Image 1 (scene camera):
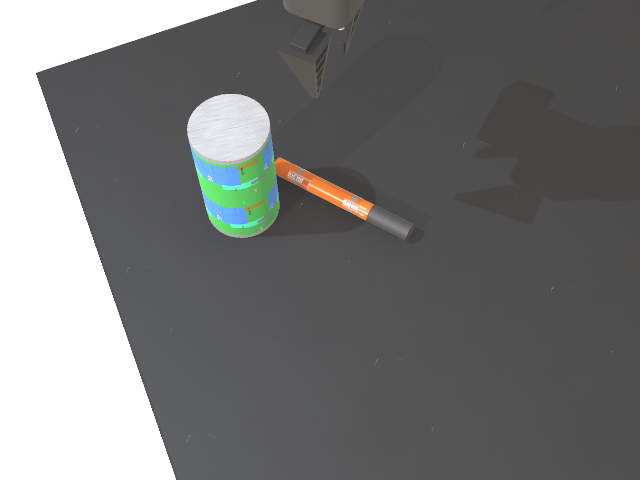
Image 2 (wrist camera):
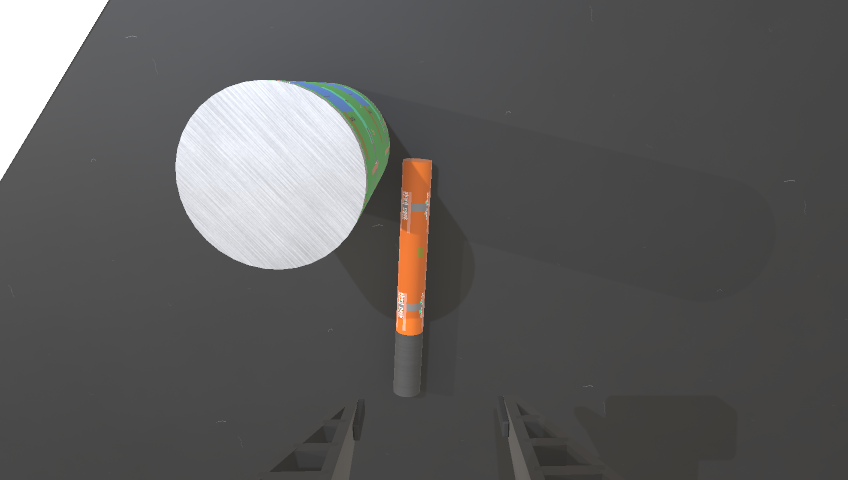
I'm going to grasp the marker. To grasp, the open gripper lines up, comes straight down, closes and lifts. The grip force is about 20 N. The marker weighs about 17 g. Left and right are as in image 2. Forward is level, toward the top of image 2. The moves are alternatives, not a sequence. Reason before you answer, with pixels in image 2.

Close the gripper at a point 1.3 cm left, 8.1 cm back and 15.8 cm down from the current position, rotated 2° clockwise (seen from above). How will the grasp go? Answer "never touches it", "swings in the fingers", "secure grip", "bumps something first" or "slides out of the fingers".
Open fingertips: [376, 381] and [441, 381]
Their height above the table: 0.6 cm
Way in: clear.
The fingers overlap it by 1.1 cm from their tips.
Width at the pads: 1.5 cm
Once gripped, the pads press on it head-on.
Weight: about 17 g
Center of mass: [411, 282], 6.5 cm horizontally from the middle of where it's gripped
The pads can hold that.
Answer: secure grip

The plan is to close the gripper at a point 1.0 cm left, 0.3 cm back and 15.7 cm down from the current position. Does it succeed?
Open fingertips: [378, 260] and [447, 258]
Their height above the table: 0.6 cm
Way in: clear.
The fingers overlap it by 1.0 cm from their tips.
Width at the pads: 1.6 cm
Once gripped, the pads press on it about 5° from head-on.
Weight: about 17 g
Center of mass: [411, 282], 1.3 cm horizontally from the middle of where it's gripped
The pads can hold that.
Answer: Yes.
